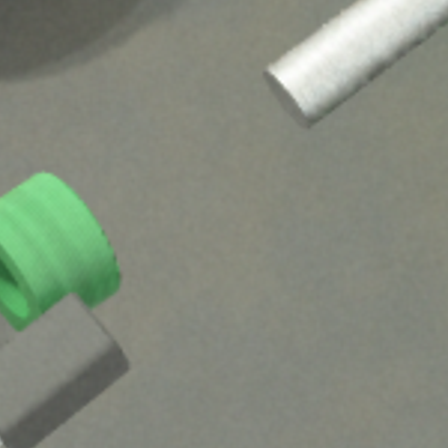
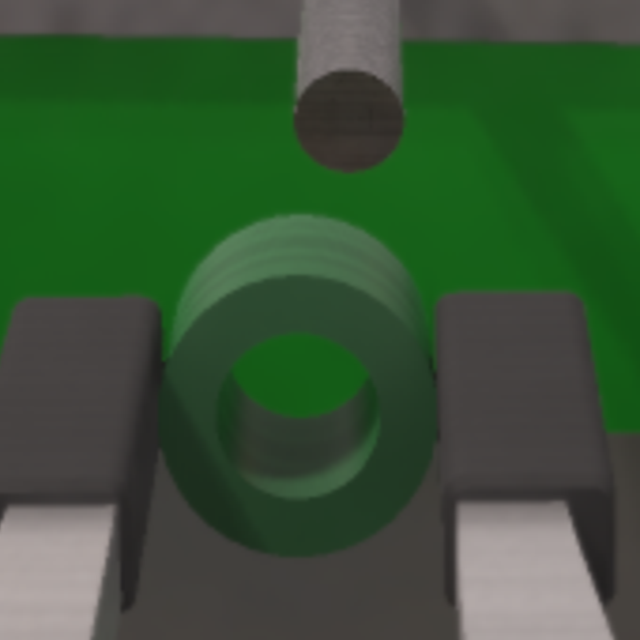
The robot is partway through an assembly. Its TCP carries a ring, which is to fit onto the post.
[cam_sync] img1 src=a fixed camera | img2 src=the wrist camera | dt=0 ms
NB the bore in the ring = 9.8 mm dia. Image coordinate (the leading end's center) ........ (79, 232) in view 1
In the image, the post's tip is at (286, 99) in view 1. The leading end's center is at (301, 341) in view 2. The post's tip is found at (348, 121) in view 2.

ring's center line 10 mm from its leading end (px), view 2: (298, 409)
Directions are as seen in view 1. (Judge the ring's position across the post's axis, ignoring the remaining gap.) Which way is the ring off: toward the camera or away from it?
Away from the camera, 2.1 mm.
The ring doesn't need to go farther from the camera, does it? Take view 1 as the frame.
No, it doesn't.
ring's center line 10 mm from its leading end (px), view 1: (8, 278)
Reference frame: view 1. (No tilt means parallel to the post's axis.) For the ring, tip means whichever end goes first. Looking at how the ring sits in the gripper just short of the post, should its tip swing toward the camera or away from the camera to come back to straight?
Its tip should swing 10° toward the camera.
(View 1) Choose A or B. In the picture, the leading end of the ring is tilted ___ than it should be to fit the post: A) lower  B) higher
A
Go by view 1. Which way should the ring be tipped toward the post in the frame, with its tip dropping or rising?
rising
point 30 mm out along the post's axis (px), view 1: (82, 252)
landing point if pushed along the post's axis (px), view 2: (313, 132)
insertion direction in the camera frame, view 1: [0.75, -0.57, 0.33]
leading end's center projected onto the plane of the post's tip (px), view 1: (272, 87)
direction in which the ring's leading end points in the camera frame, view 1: [0.73, -0.48, 0.49]
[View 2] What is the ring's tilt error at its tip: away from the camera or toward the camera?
The tip is off by 11° away from the camera.
